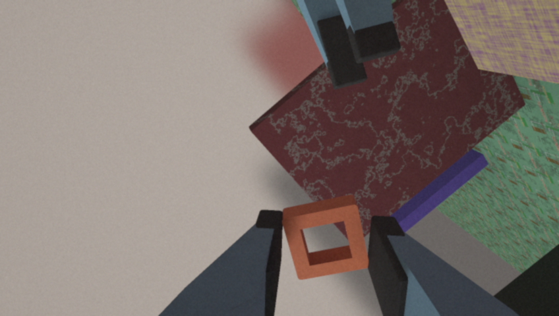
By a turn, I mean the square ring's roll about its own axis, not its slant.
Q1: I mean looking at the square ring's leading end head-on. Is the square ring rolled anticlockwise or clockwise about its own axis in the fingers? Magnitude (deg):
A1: 15 deg clockwise
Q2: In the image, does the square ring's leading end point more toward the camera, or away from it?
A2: away
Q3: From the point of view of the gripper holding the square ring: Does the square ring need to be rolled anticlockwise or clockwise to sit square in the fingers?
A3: clockwise
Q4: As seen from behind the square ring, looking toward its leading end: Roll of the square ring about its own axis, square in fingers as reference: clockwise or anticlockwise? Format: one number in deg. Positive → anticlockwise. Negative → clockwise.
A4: 15
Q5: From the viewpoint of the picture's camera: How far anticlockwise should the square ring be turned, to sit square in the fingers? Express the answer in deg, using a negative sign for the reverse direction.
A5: -15
